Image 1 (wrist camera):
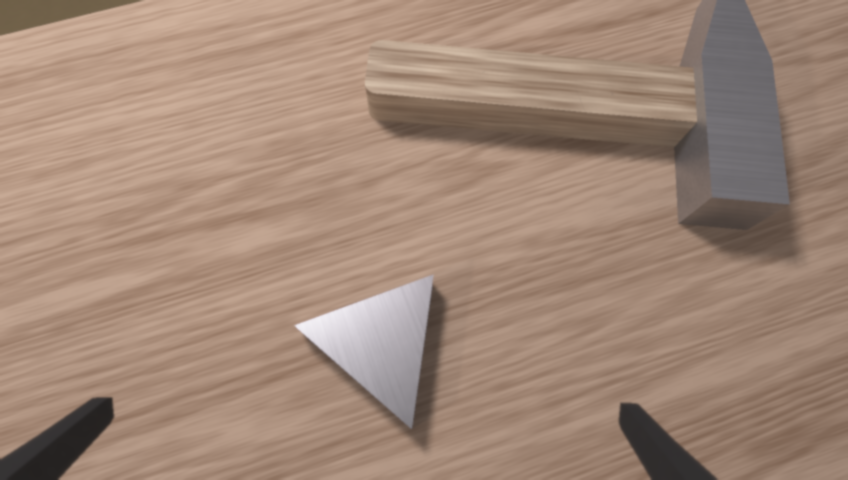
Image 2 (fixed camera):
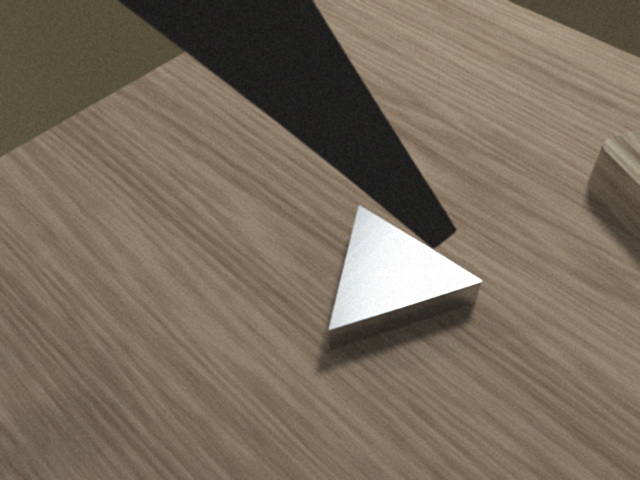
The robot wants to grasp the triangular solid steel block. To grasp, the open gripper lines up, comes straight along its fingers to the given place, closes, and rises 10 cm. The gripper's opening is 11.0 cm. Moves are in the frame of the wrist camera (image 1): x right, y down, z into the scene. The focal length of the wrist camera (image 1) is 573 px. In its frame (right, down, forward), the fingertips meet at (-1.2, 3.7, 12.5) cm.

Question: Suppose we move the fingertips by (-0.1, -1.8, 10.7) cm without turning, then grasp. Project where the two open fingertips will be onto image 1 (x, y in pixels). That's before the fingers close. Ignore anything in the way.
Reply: (256, 285) and (527, 289)

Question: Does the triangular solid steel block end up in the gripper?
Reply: No.
